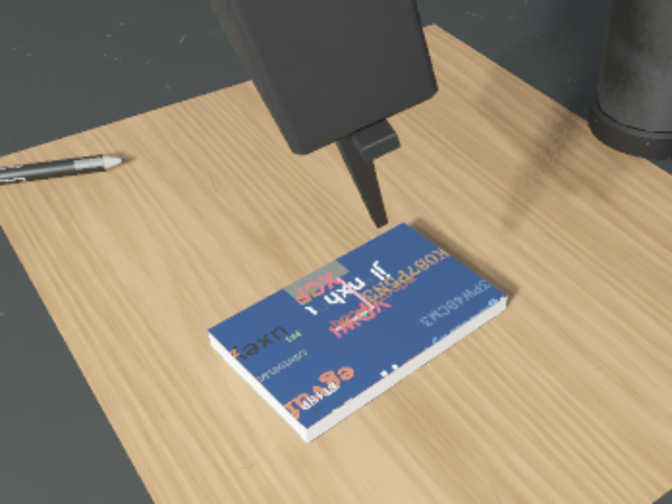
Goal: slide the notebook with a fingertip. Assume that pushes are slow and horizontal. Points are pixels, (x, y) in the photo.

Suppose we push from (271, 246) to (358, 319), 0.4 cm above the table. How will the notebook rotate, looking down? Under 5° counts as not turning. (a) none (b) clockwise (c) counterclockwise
a
